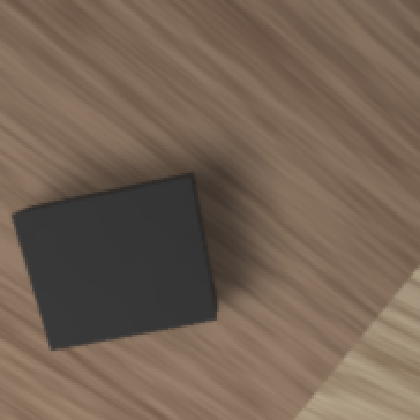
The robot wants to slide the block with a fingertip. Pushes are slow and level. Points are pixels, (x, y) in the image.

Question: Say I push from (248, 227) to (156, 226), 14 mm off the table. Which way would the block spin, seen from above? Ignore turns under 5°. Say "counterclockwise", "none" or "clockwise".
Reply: counterclockwise
